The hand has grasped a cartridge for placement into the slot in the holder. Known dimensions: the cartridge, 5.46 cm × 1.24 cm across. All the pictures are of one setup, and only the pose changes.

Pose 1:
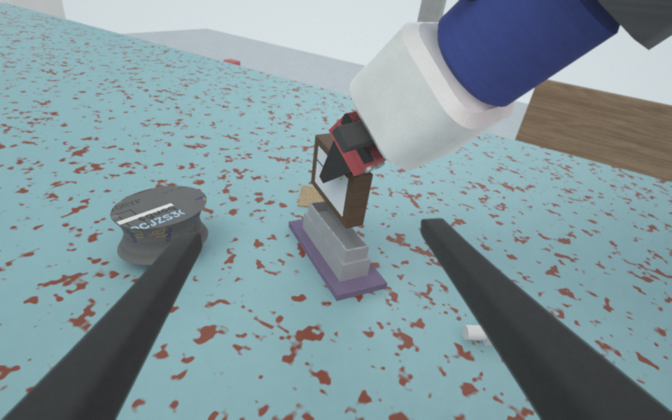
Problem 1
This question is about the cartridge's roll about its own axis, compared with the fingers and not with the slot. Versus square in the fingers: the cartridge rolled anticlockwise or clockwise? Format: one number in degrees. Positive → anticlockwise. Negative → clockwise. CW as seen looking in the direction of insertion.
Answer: -20
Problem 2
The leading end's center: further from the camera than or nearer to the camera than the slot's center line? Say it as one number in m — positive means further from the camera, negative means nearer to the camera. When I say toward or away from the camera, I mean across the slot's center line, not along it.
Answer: +0.0094
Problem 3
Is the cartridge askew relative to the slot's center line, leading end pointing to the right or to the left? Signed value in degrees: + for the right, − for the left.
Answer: 0
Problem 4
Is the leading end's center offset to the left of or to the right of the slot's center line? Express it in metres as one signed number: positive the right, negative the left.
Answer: -0.0032
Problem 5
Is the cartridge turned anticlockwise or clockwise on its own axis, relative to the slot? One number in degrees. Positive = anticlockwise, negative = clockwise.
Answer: +1
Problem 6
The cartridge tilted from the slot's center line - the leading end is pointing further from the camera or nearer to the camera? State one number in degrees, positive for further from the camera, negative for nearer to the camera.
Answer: +5
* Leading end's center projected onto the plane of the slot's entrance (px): (333, 214)
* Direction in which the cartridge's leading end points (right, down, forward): [-0.11, 0.80, 0.59]

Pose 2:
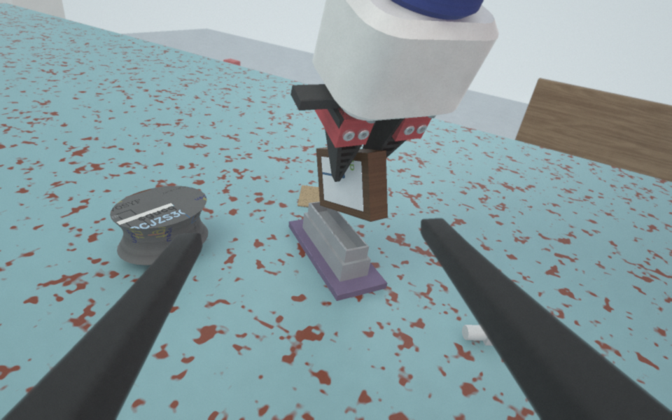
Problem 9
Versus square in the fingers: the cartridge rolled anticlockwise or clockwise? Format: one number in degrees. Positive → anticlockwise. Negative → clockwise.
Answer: +6
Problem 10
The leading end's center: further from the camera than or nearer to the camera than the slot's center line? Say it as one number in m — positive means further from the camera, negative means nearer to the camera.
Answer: -0.0133
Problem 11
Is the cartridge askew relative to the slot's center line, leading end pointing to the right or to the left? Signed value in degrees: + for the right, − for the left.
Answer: +12
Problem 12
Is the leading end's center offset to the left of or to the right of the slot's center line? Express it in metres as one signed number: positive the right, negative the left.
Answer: +0.0078
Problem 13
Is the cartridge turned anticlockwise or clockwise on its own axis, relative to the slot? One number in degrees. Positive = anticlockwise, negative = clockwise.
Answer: +6
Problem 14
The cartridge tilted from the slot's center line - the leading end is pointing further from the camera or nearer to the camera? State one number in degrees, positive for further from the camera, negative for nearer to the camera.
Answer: -16
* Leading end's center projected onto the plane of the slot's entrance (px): (346, 236)
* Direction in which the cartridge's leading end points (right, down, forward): [0.06, 0.97, 0.24]

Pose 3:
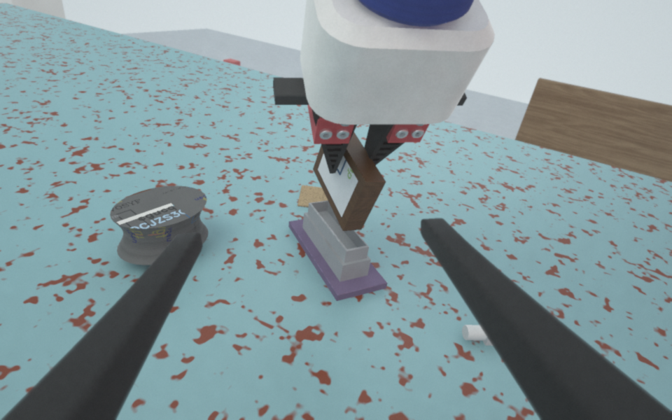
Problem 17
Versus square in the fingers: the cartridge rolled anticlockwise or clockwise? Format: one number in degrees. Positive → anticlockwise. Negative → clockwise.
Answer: +10
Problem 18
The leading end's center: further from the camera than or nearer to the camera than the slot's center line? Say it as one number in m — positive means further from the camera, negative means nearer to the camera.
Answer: -0.0078
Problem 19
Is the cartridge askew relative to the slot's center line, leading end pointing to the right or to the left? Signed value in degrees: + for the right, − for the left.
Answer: -11
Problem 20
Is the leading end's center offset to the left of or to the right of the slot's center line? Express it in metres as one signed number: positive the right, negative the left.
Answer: -0.0032
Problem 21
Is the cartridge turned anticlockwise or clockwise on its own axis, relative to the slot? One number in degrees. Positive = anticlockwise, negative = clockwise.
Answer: -2
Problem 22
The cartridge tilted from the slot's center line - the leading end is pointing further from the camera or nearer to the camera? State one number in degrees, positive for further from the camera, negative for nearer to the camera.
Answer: +10
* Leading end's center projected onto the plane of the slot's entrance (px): (331, 228)
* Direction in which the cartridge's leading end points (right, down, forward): [-0.29, 0.70, 0.65]

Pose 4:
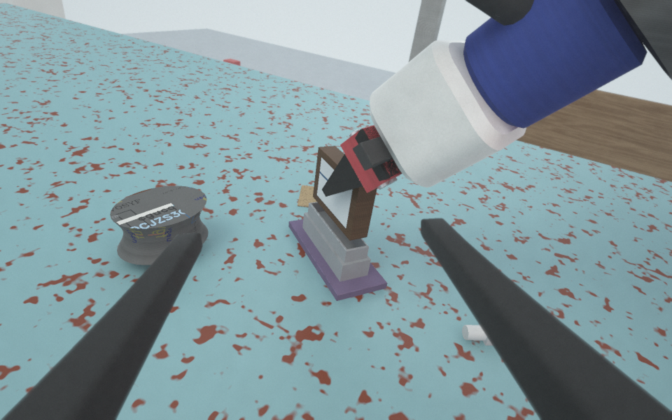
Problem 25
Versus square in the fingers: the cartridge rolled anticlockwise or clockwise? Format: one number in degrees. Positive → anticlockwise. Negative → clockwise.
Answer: -25
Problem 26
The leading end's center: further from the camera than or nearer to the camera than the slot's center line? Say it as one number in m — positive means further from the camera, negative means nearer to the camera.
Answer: 0.0000
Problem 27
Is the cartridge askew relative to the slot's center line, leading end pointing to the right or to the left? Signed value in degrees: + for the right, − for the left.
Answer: 0
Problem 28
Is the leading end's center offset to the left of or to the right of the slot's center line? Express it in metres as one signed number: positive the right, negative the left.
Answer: 0.0000
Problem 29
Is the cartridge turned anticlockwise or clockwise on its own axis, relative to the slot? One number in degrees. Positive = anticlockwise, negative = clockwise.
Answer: +1
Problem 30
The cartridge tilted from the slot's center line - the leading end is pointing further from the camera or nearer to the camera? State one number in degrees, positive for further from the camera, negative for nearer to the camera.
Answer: 0
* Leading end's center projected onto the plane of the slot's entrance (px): (336, 223)
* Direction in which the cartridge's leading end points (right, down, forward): [-0.12, 0.85, 0.51]

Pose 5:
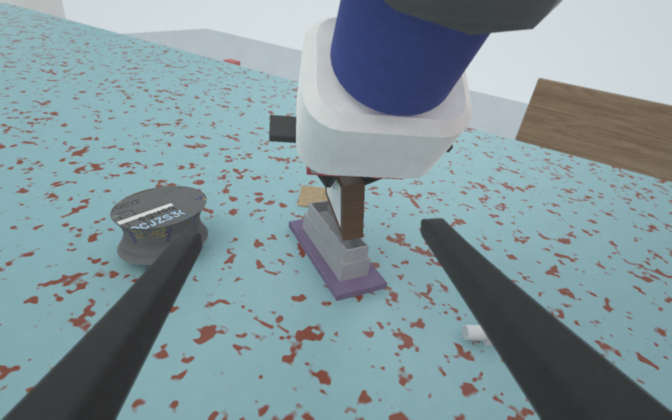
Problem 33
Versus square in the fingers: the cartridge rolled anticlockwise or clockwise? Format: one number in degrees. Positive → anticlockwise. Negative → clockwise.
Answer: +6
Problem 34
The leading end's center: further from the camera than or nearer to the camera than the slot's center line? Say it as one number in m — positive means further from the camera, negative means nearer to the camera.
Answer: -0.0004
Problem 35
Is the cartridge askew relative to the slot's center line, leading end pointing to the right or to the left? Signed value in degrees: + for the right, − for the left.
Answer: +7
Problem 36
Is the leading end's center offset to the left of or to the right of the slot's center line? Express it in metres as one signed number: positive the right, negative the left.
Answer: +0.0028
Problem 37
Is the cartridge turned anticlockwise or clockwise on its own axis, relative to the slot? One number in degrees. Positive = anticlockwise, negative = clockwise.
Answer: -14
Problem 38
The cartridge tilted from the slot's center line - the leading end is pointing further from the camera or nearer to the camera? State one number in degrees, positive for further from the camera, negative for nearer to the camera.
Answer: +4
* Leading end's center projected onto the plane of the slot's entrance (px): (341, 223)
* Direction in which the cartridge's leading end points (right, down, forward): [0.01, 0.83, 0.56]

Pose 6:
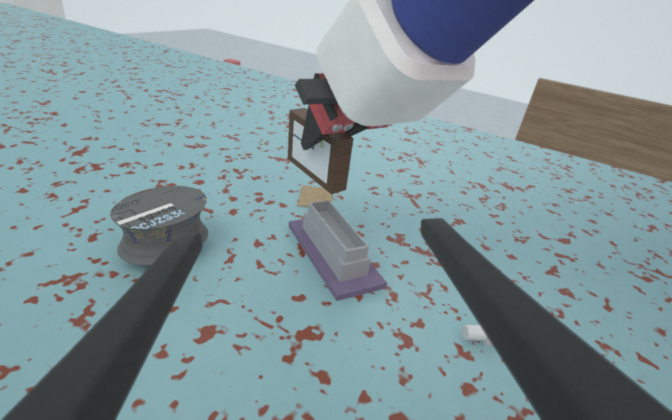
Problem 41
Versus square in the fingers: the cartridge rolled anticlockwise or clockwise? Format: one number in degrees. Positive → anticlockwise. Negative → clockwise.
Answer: -2
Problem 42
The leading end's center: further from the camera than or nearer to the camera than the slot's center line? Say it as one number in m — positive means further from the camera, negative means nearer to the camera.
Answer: +0.0283
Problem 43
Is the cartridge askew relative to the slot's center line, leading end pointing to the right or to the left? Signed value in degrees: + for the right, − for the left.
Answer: +1
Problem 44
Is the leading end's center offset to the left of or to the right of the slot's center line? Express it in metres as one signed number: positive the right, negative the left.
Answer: -0.0191
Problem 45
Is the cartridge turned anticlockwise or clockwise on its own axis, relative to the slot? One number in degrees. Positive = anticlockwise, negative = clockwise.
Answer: +11
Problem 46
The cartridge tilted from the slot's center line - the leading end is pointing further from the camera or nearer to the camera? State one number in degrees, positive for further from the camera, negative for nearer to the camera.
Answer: +3
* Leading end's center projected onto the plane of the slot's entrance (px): (312, 198)
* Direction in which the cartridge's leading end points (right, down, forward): [-0.10, 0.82, 0.56]

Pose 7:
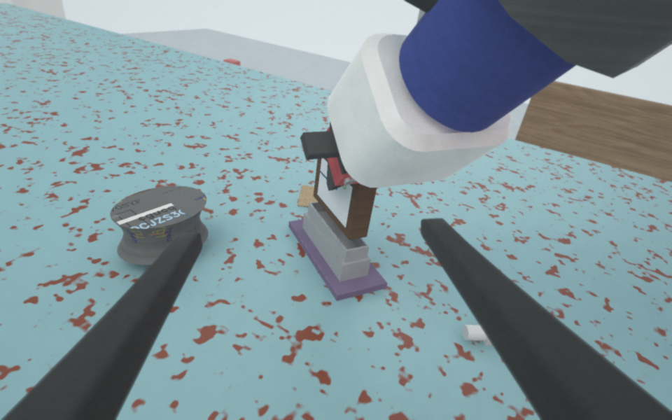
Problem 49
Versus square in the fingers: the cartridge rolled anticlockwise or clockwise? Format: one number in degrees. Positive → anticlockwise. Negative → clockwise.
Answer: 0
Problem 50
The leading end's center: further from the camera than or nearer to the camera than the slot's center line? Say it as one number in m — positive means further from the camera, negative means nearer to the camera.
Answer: 0.0000
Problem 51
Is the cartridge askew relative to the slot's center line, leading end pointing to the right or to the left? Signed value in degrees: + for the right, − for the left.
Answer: 0
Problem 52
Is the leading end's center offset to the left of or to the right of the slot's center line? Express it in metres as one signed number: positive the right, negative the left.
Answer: 0.0000
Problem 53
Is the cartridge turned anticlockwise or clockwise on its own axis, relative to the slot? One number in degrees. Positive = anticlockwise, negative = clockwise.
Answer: 0
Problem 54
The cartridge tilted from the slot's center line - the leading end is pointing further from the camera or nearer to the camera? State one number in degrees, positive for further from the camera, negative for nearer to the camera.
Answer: 0
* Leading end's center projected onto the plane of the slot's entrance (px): (336, 223)
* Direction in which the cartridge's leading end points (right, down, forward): [-0.12, 0.85, 0.51]
